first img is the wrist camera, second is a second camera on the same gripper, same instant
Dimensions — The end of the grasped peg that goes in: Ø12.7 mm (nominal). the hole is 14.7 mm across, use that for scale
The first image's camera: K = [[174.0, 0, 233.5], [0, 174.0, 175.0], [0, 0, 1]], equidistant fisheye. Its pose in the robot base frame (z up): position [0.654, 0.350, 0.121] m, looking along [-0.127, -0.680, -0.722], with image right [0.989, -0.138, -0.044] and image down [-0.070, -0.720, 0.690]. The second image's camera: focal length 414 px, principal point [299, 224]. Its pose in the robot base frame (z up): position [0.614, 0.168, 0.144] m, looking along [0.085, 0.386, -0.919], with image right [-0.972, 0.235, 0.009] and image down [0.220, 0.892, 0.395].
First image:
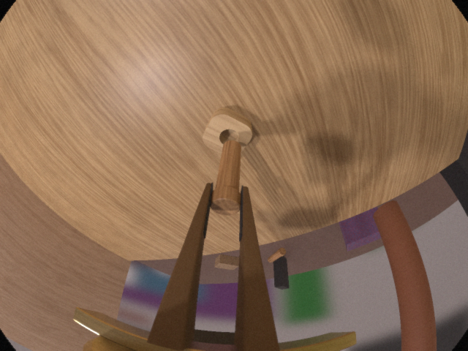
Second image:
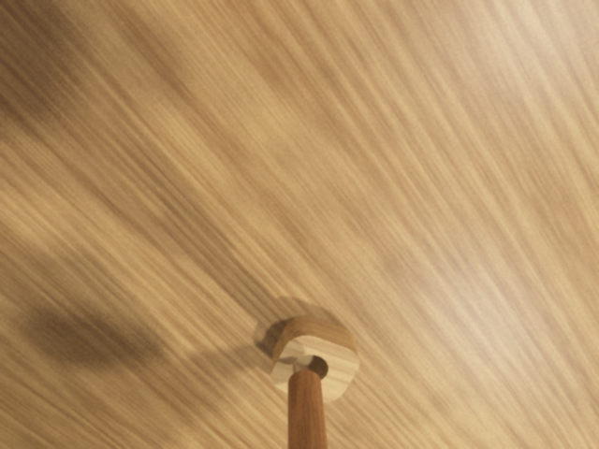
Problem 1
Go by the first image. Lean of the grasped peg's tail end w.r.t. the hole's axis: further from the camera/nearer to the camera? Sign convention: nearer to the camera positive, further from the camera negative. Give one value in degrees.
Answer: -2
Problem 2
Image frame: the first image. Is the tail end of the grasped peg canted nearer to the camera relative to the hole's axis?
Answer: No
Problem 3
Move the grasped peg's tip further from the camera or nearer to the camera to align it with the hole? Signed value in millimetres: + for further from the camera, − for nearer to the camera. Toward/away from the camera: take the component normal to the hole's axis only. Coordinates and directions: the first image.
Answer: -1.8
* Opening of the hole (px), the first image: [229, 138]
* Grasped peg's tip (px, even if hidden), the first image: [232, 147]
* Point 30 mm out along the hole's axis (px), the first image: [226, 164]
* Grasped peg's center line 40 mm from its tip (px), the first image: [226, 193]
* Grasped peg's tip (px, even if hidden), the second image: [304, 382]
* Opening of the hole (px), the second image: [310, 369]
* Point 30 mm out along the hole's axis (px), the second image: [313, 432]
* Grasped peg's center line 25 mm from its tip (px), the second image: [307, 437]
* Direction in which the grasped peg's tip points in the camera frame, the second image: [-0.02, -0.36, 0.93]
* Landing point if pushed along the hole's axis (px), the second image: [304, 365]
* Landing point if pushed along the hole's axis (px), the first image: [232, 140]
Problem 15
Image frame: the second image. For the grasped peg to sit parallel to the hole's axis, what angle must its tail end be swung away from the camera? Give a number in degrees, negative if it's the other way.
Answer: 2
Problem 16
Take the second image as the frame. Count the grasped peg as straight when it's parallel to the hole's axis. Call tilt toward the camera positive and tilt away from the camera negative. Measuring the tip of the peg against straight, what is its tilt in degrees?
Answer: -2°
